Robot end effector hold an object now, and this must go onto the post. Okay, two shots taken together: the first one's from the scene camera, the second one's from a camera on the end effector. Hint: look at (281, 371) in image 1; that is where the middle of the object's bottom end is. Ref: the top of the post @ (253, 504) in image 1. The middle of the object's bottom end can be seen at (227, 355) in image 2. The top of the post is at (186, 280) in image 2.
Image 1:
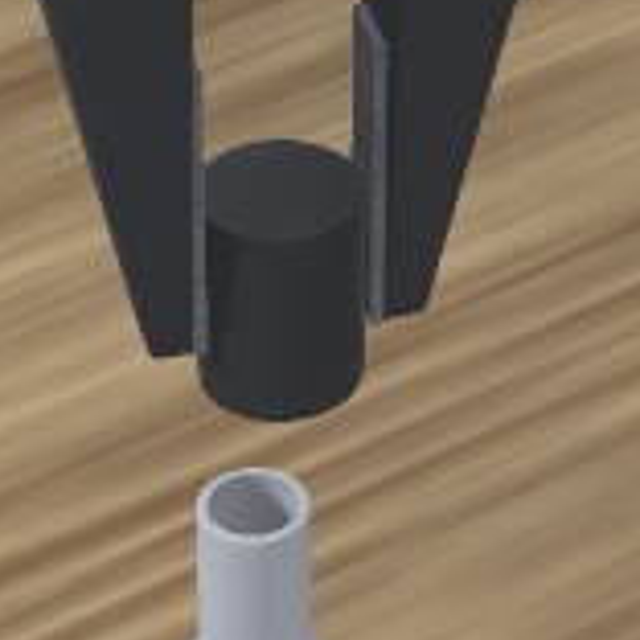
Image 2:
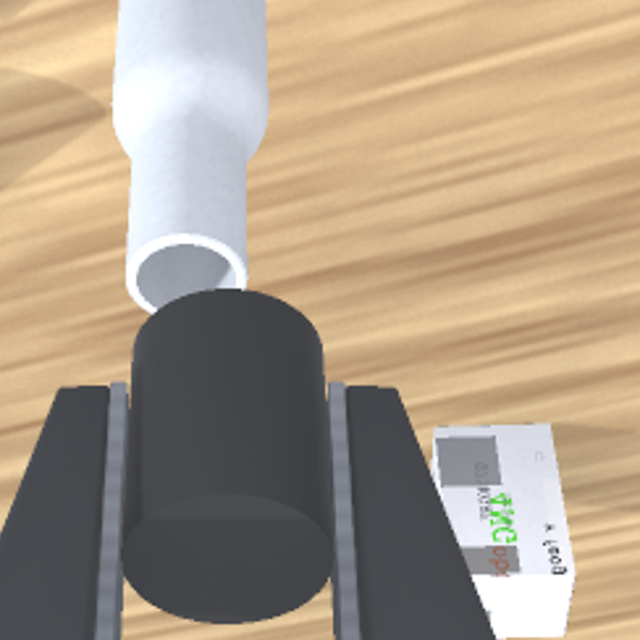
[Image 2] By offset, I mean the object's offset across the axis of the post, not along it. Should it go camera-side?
No.

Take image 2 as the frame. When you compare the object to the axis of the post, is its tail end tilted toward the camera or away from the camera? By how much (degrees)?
toward, 1°
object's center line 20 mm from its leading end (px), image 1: (278, 192)
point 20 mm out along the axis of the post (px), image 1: (251, 332)
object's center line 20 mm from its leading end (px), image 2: (227, 557)
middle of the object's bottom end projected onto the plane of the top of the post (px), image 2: (227, 250)
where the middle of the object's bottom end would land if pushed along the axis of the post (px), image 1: (281, 472)
